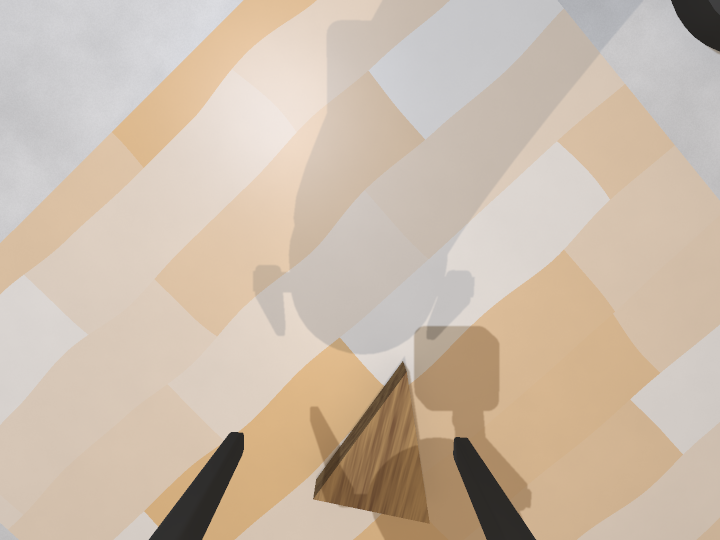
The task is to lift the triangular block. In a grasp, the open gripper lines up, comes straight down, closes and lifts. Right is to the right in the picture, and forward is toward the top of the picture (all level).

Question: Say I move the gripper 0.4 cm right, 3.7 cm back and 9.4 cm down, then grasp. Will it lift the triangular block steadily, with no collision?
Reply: Yes.

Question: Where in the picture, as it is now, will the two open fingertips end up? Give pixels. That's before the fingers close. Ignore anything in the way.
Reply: (294, 419) and (421, 421)
